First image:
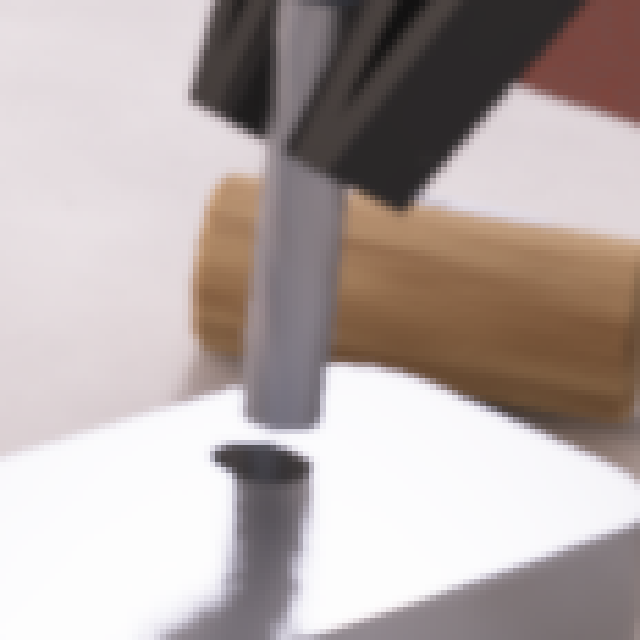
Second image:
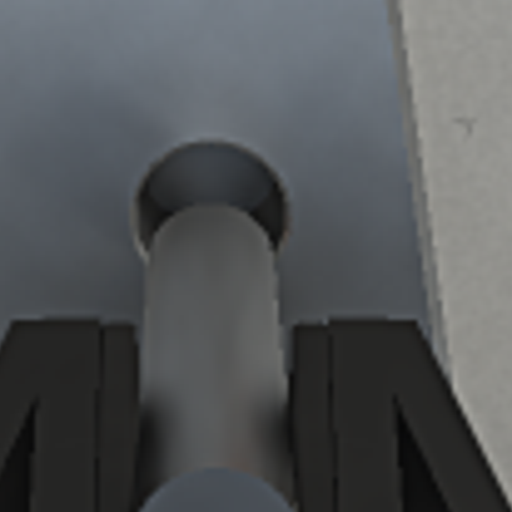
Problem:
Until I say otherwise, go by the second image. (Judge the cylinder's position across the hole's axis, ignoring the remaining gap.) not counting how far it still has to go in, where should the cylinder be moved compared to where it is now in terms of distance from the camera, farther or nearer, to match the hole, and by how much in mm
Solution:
nearer, 2 mm

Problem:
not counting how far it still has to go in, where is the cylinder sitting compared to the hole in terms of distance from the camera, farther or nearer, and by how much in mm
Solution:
farther, 2 mm

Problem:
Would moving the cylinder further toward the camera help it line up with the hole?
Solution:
Yes
